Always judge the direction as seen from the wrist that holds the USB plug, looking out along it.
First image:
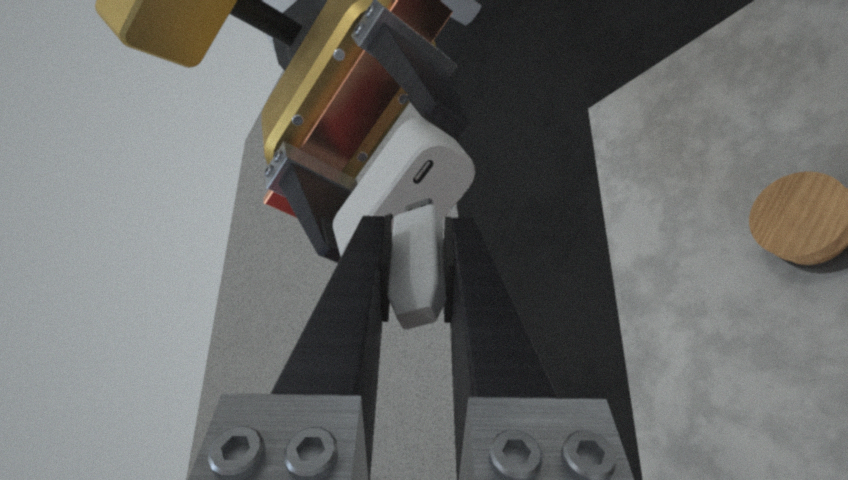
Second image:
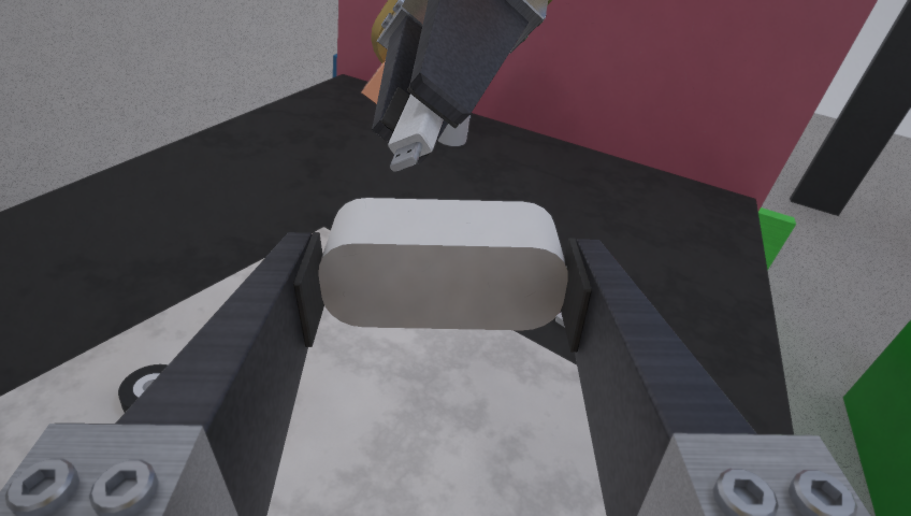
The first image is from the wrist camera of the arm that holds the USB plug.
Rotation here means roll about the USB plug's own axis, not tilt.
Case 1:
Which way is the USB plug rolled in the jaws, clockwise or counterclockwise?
Counterclockwise
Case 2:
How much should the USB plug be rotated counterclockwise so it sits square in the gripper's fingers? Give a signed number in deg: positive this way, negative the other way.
-22
